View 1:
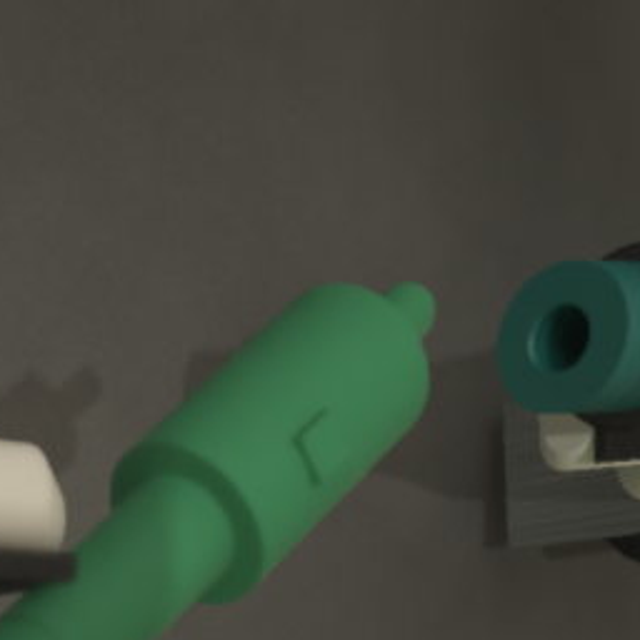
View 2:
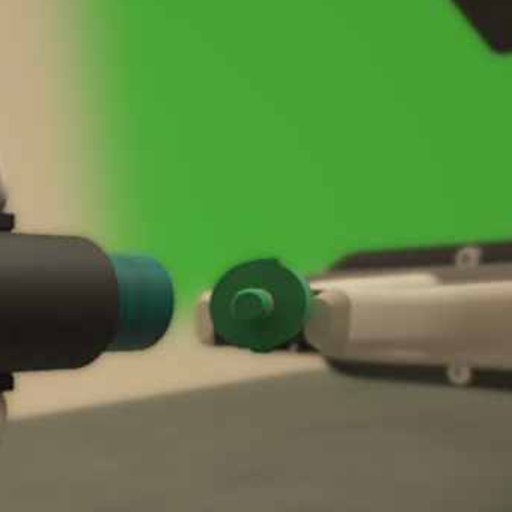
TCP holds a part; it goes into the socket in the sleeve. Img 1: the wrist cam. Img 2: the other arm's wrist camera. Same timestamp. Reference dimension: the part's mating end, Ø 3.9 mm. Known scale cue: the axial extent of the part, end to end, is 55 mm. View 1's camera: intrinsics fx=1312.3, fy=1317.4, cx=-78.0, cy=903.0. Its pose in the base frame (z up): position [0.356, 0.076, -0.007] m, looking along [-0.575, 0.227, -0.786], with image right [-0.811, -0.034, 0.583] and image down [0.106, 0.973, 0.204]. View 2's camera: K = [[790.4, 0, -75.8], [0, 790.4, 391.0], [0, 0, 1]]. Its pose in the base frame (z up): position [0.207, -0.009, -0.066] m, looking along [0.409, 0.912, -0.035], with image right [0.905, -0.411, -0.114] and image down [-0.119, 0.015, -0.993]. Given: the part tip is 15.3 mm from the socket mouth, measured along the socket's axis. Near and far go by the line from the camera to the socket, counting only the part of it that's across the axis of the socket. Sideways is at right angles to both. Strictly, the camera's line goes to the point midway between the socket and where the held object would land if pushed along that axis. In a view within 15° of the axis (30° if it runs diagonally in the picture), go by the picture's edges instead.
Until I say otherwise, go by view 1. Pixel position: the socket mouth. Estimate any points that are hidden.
[559, 338]

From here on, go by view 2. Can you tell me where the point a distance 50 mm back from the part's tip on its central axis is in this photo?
[285, 301]

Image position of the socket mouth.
[136, 303]

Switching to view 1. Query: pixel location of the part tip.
[413, 305]

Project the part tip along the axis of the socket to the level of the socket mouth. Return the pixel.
[553, 307]

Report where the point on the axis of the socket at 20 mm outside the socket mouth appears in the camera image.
[370, 339]

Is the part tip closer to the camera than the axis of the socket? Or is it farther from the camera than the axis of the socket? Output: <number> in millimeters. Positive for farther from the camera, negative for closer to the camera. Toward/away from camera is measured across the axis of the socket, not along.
1

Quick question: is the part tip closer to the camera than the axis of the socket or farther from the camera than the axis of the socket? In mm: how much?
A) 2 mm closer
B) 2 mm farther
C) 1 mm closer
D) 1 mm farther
D

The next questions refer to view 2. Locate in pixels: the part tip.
[248, 305]

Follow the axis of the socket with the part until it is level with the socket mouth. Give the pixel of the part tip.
[152, 306]

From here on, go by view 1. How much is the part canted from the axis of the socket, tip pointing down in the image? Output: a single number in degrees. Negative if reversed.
-28

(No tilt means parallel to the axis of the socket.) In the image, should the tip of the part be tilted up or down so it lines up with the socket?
down
